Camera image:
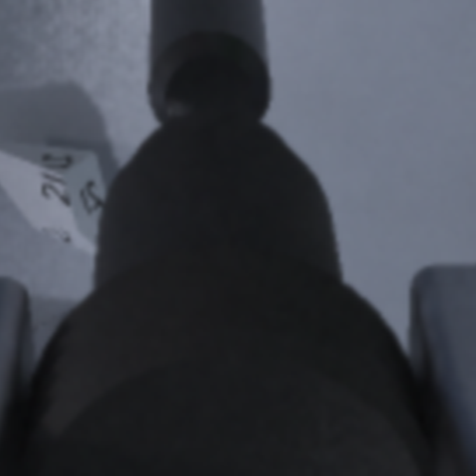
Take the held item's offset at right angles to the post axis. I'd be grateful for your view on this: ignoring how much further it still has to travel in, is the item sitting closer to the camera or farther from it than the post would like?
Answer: farther
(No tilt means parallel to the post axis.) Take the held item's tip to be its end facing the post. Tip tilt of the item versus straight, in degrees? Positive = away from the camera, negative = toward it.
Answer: +4°
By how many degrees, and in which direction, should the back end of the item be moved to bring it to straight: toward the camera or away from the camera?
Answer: 4°, away from the camera
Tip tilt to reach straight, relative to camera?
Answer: 4° toward the camera.
